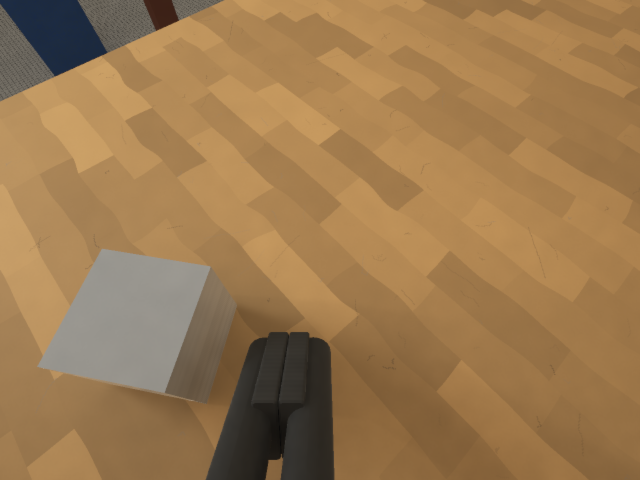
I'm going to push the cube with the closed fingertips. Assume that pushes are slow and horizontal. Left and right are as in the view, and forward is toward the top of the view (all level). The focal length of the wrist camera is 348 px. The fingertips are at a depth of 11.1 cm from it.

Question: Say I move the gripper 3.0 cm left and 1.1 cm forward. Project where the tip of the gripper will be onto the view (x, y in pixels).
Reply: (202, 322)

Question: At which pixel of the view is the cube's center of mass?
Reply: (156, 329)

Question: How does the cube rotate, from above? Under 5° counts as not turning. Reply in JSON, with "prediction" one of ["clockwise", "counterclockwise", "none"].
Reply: {"prediction": "counterclockwise"}

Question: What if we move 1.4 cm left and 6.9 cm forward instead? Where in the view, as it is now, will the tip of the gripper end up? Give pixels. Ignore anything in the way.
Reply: (264, 184)
